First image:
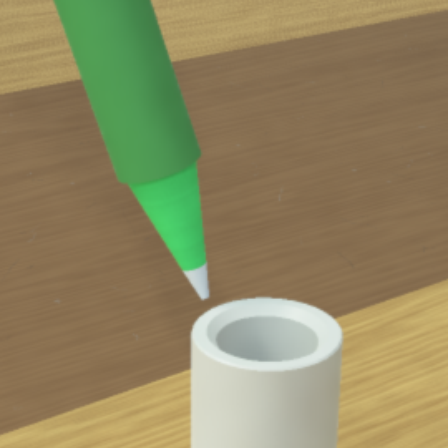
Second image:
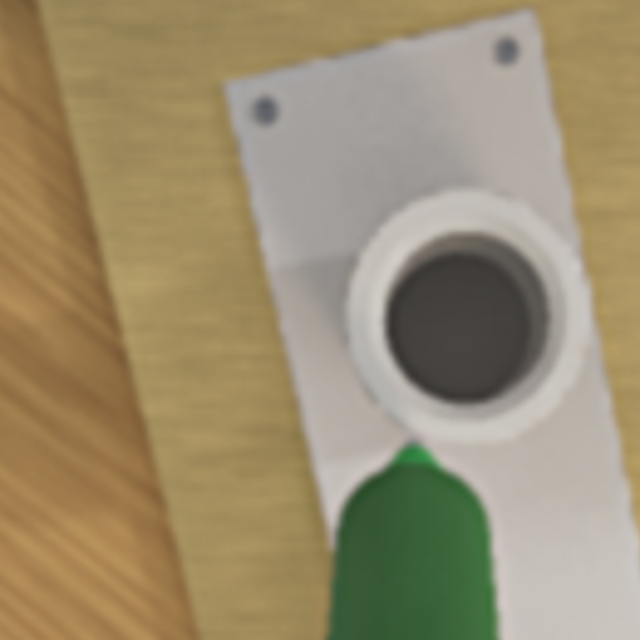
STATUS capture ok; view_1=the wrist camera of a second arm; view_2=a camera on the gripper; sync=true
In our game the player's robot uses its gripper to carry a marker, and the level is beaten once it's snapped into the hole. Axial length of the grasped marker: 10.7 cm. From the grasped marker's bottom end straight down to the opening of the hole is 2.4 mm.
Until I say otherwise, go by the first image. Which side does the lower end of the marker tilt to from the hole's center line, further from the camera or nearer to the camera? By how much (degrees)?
nearer, 5°
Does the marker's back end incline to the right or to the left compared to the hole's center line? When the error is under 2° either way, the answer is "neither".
left
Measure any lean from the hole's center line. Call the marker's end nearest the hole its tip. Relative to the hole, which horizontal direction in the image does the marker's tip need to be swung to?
Left
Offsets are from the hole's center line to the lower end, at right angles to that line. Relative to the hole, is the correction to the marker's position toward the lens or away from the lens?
Toward the lens
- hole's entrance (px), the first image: (267, 331)
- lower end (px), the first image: (205, 297)
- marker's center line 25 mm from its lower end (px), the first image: (166, 185)
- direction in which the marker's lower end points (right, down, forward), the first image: [0.26, 0.87, 0.41]
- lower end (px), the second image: (413, 443)
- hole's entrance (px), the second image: (467, 318)
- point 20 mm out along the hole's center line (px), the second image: (472, 311)
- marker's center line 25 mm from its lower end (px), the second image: (413, 522)
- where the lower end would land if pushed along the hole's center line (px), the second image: (413, 442)
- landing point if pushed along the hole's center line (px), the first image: (205, 307)
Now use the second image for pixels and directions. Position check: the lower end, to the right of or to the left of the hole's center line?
left
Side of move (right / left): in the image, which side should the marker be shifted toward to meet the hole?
Right
